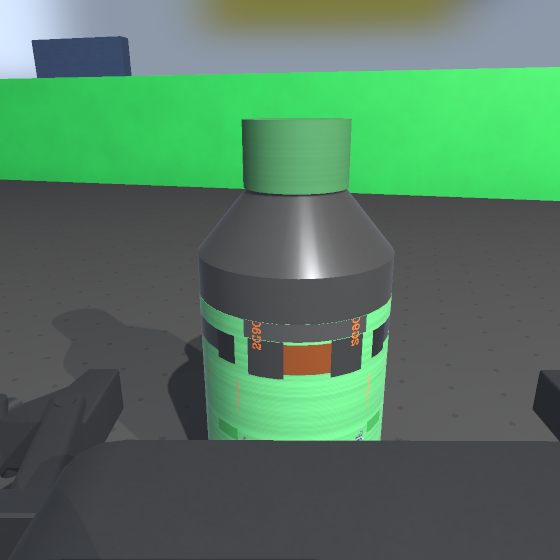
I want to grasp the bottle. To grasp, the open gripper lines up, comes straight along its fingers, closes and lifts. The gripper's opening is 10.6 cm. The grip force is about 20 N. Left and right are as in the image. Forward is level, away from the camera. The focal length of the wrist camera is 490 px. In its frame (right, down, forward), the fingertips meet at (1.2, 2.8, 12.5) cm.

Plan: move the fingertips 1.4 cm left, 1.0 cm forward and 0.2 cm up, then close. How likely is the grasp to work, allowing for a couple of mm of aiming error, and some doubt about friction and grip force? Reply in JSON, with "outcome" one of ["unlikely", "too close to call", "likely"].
{"outcome": "too close to call"}

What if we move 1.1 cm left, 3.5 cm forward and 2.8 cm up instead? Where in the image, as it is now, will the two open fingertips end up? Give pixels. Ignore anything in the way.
(110, 249) and (459, 249)
